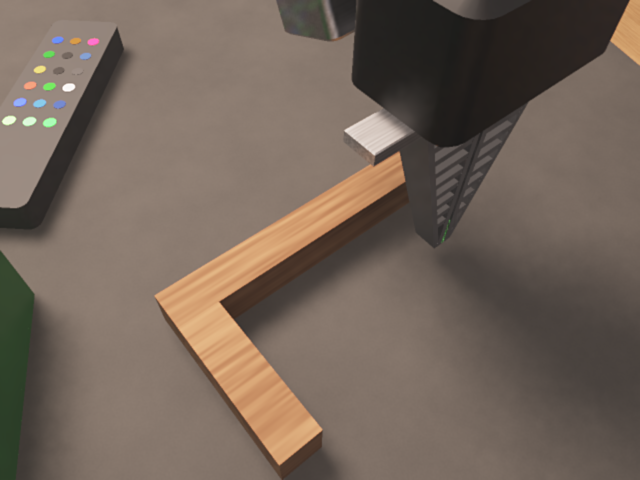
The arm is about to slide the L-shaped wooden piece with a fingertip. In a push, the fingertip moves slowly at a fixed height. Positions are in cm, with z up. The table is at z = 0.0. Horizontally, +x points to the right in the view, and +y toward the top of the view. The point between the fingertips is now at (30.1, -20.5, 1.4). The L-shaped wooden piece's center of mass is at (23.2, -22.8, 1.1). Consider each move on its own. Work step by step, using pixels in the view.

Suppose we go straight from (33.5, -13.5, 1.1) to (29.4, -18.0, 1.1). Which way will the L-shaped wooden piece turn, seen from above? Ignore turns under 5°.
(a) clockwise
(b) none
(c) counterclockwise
Center of mass: (293, 275)
Path: (475, 141) to (413, 200)
Looking along the push, its line passes 1.4 cm left of the center of mass.
The fingertip meets that side 35° from head-on, so it slides along it, and the force ends up near the center of mass.
Answer: b

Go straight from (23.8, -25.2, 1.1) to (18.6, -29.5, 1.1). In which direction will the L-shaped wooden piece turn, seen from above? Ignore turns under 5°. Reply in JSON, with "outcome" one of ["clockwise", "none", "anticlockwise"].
Center of mass: (293, 275)
Path: (306, 320) to (176, 413)
Looking along the push, its line passes 2.3 cm left of the center of mass.
Pushing on the left turns it clockwise.
Answer: {"outcome": "clockwise"}

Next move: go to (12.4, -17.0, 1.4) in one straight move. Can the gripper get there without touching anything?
Path of the gripper's tip: (432, 234) to (97, 181)
Height above the table: 1.4 cm to 1.4 cm
After 3.1 cm, a finger hits the L-shaped wooden piece at (365, 206).
Answer: No

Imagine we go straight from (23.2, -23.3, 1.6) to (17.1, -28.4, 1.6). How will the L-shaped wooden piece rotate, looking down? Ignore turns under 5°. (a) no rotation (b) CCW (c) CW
Center of mass: (293, 275)
Path: (293, 279) to (142, 382)
Looking along the push, its line passes 0.4 cm left of the center of mass.
That leaves almost no lever to turn it.
Answer: a
